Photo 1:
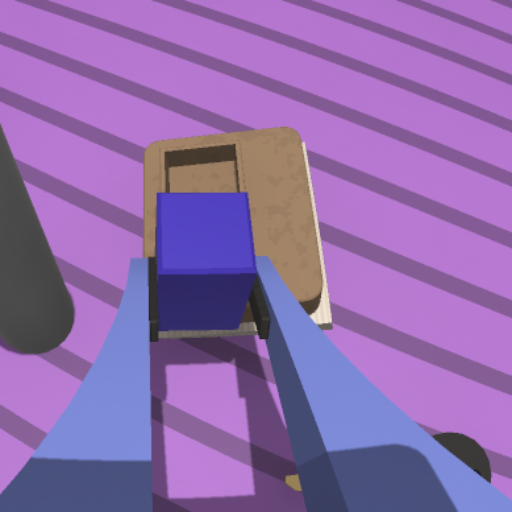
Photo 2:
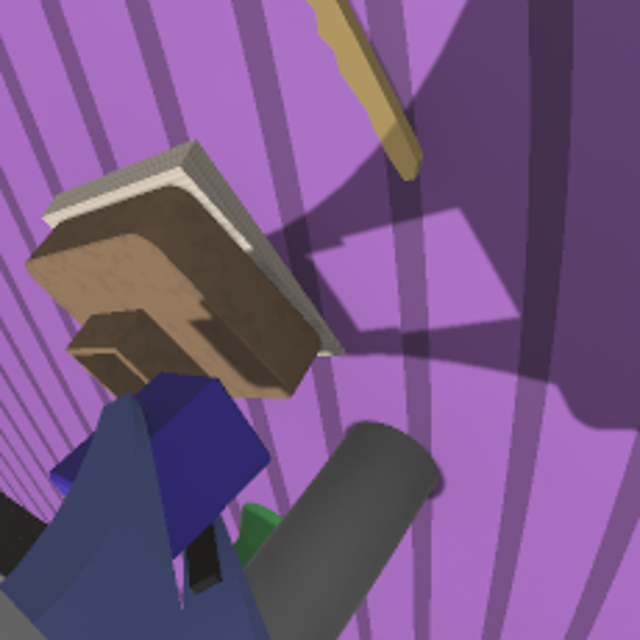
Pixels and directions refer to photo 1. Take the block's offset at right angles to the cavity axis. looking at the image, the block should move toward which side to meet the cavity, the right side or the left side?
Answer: the right side
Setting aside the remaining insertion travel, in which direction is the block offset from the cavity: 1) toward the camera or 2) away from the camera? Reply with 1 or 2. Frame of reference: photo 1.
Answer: 1
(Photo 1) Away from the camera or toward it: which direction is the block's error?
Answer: Toward the camera.
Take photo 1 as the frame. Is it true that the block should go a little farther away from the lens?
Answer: Yes
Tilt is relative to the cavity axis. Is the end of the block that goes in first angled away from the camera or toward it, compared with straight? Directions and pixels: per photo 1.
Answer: toward
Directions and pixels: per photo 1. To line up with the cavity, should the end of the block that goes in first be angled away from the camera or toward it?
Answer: away
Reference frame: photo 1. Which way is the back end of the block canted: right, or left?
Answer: It's canted right.
